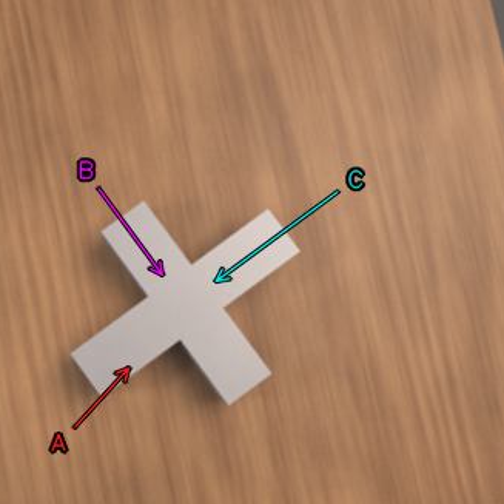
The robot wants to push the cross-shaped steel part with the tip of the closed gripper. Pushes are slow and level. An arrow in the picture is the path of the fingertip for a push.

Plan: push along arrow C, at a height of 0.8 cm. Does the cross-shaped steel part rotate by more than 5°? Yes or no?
No
